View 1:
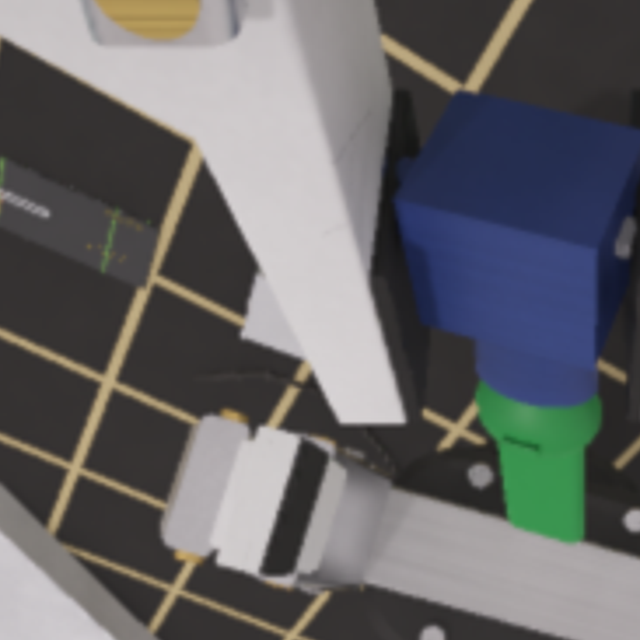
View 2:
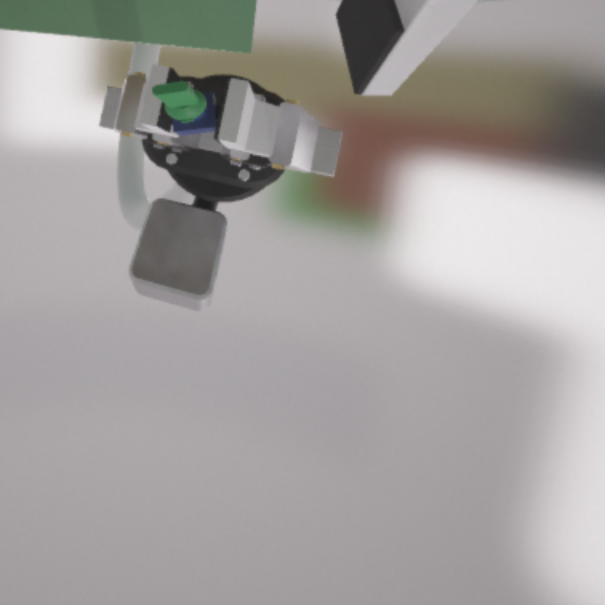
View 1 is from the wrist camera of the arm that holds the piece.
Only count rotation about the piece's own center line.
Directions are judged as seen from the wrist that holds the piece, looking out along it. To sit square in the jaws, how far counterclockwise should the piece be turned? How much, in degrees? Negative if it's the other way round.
+18.6
